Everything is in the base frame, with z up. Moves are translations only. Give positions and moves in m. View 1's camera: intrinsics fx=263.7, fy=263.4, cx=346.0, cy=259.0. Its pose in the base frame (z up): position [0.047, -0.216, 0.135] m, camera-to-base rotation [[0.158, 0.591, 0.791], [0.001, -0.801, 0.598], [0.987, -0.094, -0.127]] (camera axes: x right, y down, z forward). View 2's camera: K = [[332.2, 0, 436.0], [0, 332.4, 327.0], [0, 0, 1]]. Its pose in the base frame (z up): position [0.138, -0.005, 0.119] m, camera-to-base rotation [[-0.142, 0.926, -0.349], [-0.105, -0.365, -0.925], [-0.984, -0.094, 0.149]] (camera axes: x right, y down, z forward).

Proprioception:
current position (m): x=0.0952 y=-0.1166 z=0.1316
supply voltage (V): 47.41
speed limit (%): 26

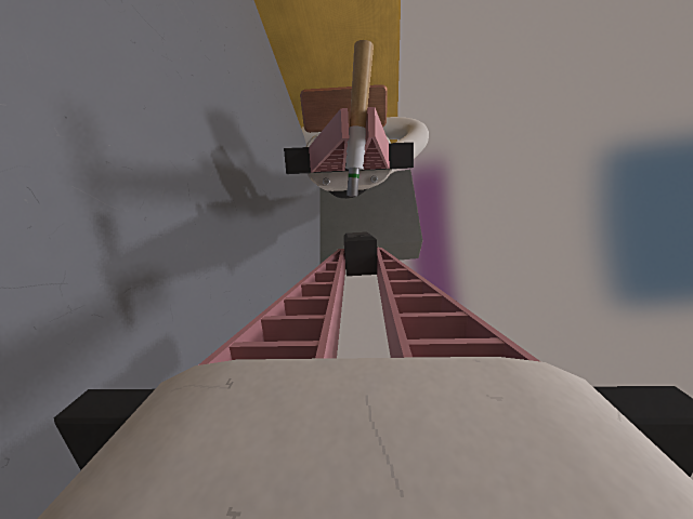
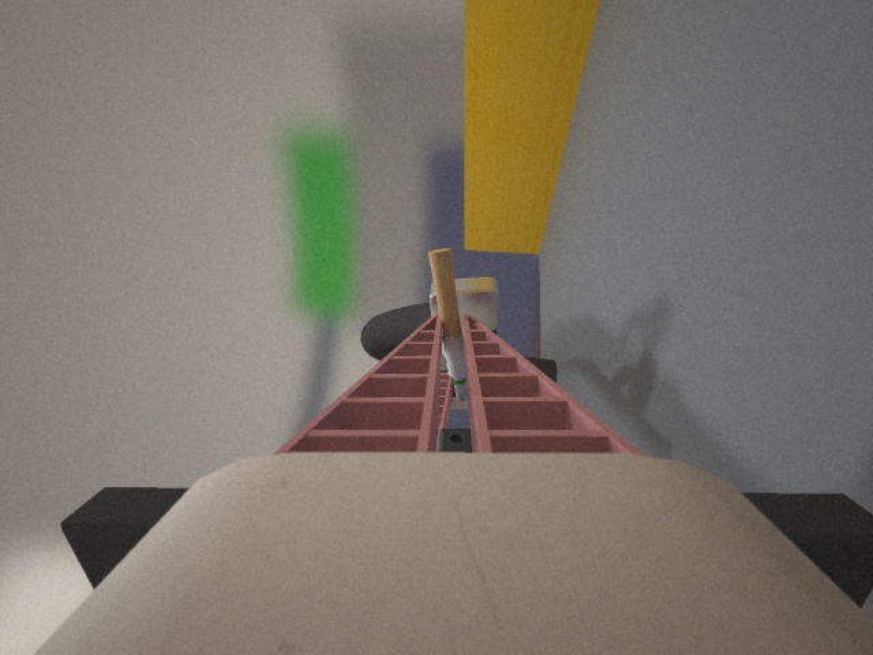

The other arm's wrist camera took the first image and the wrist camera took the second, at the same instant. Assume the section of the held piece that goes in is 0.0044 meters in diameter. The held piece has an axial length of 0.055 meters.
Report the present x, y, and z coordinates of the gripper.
x=0.0952 y=-0.1166 z=0.1316

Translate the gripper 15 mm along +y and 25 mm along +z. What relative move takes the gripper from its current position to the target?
x=0.0000 y=0.0150 z=0.0250
